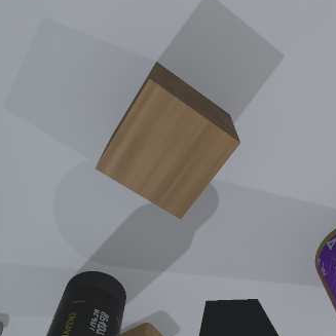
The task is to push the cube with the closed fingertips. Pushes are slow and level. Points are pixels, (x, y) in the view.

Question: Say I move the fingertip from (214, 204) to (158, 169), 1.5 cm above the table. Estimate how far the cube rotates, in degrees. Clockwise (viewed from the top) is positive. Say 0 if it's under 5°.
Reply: 40
